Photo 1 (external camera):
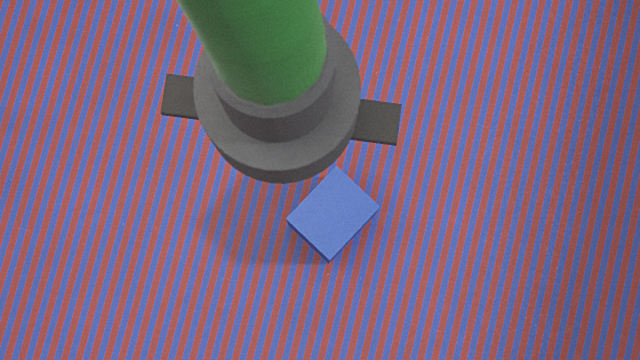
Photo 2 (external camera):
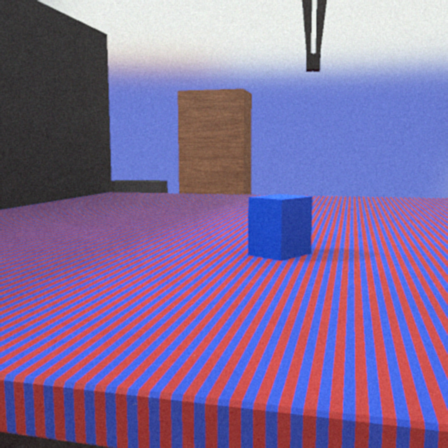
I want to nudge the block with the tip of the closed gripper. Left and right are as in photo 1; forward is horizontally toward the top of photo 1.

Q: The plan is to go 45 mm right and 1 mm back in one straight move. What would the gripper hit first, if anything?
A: Nothing
